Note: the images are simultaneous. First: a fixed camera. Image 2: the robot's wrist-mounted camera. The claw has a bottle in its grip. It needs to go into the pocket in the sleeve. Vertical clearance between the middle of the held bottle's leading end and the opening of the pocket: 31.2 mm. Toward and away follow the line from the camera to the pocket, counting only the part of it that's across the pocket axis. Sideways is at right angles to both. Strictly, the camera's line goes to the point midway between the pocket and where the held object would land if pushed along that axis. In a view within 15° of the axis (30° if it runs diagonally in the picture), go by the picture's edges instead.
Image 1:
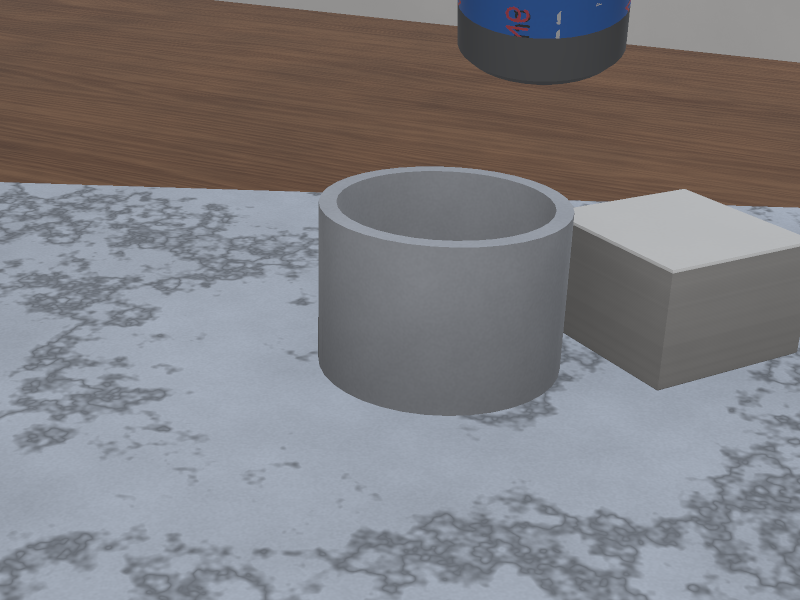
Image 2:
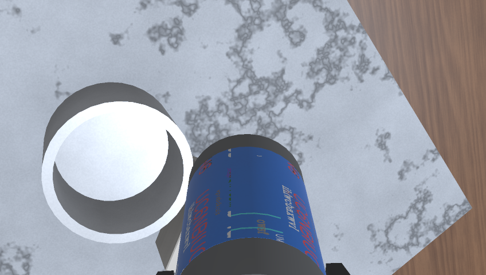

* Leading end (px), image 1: x=540, y=47
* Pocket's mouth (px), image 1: x=446, y=202
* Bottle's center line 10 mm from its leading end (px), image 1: x=542, y=12
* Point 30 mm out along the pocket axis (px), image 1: x=452, y=80
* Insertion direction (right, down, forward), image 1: [-0.03, 0.92, 0.39]
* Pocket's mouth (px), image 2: x=120, y=174
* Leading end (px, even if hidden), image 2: x=245, y=184
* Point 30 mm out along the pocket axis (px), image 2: x=127, y=200
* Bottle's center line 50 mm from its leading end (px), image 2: x=249, y=258
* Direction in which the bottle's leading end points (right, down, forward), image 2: [-0.02, -0.39, 0.92]
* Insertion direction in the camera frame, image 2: [-0.28, -0.27, 0.92]
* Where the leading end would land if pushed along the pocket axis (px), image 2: x=225, y=160
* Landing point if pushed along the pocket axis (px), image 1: x=532, y=162
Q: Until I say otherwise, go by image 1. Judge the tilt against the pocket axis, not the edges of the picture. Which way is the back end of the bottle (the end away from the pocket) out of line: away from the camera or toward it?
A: Toward it
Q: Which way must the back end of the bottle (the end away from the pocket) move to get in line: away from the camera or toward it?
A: Away from the camera
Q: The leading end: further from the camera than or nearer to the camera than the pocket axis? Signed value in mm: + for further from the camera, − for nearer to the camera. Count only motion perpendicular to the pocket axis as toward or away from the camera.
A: 39.6
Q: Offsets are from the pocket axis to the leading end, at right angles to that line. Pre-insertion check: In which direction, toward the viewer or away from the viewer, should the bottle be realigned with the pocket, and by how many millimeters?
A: Toward the viewer, 39.6 mm
